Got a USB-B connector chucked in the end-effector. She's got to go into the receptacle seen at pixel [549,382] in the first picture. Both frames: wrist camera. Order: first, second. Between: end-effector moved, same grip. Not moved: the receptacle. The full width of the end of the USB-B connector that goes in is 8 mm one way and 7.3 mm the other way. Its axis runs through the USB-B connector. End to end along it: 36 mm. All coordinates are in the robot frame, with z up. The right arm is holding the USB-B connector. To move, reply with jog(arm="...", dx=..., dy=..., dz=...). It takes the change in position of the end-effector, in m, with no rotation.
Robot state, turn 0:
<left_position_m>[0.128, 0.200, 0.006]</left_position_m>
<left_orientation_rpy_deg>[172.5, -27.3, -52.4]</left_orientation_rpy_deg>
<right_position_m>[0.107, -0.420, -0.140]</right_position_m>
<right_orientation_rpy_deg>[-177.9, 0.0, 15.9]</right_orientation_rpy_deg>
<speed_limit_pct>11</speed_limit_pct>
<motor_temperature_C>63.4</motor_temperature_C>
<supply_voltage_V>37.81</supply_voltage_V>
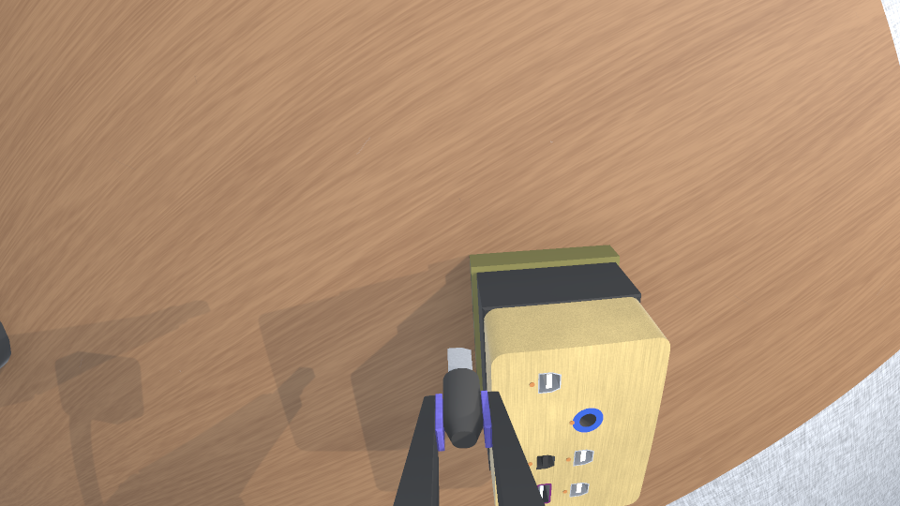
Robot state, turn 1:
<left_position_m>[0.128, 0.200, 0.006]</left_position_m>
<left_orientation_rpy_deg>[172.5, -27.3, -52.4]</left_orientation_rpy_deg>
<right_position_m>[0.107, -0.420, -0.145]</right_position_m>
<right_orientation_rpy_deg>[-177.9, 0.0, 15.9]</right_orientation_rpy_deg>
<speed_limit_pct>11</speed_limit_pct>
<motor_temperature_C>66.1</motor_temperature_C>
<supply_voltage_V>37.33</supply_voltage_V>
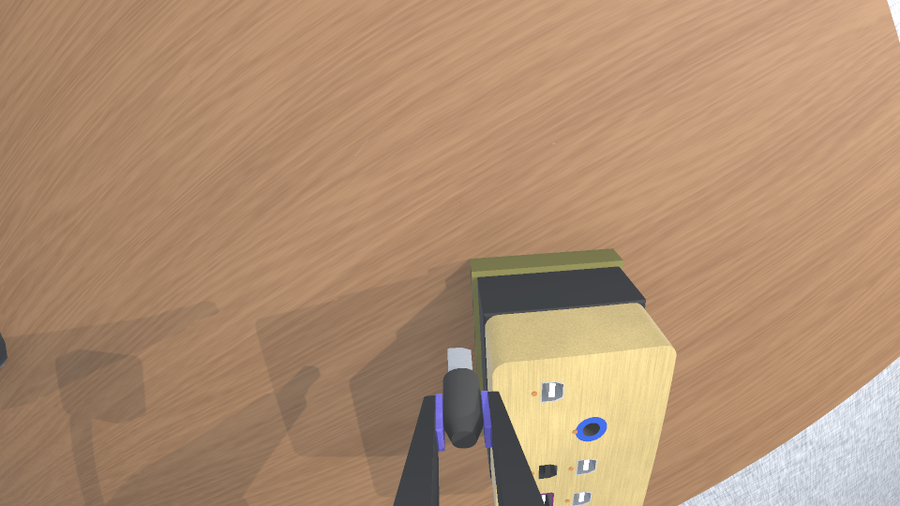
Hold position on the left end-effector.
jog(arm="left", dx=0.000, dy=0.000, dz=0.000)

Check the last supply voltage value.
37.33 V

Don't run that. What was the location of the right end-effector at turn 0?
[0.107, -0.420, -0.140]
